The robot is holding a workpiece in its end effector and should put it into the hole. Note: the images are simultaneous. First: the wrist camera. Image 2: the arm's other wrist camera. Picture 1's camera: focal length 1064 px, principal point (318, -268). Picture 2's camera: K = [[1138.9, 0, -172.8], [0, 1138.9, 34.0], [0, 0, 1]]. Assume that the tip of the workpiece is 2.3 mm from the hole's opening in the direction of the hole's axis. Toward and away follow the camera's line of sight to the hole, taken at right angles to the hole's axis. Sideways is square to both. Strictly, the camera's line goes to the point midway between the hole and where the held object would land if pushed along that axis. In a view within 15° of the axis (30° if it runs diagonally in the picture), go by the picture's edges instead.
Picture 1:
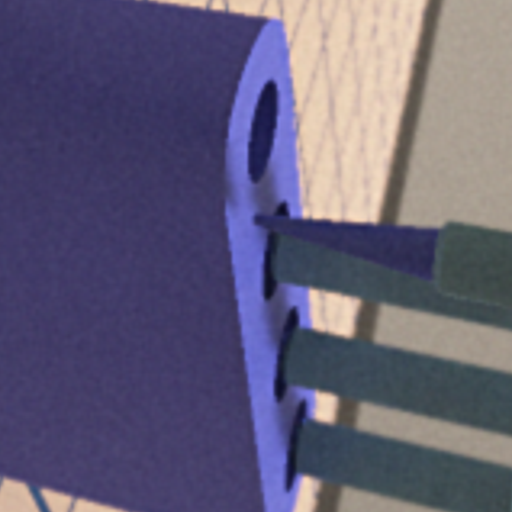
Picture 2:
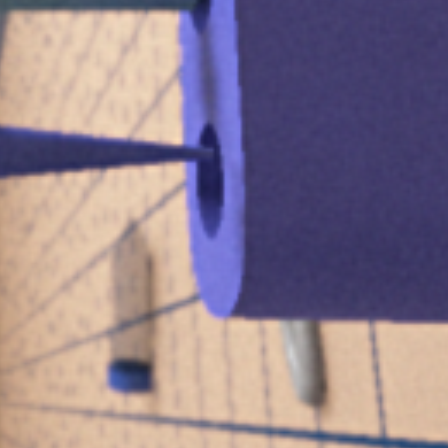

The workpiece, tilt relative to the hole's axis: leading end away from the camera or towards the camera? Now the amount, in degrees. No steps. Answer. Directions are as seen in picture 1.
0 deg
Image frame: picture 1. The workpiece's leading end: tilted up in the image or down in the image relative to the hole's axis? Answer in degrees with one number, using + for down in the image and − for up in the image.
0
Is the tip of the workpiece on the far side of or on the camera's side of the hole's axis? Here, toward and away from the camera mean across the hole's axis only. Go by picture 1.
Camera's side
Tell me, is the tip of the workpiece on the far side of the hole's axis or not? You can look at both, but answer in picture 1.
No
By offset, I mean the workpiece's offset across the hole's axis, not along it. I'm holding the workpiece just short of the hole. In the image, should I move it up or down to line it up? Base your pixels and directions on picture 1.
up
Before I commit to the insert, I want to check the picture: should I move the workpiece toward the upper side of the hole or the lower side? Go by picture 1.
Move it toward the upper side in the picture.
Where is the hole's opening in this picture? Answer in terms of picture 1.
(263, 130)
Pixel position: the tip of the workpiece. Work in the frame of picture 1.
(253, 219)
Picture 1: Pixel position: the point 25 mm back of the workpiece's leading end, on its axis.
(454, 258)
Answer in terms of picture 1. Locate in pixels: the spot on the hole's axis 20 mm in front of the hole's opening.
(411, 156)
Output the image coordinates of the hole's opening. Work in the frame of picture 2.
(209, 181)
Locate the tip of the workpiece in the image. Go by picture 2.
(212, 154)
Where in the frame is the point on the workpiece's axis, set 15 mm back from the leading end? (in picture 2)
(67, 152)
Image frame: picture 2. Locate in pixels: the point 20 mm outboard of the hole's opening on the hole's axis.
(32, 178)
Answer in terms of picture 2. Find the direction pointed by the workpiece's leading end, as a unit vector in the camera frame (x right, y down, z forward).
[1.00, 0.00, -0.10]
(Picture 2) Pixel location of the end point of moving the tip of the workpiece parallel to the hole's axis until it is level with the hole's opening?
(235, 154)
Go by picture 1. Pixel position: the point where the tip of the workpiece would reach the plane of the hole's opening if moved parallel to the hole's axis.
(236, 215)
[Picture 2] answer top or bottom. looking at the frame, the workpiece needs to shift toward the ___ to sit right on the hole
bottom
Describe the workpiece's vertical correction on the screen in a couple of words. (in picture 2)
Move it down
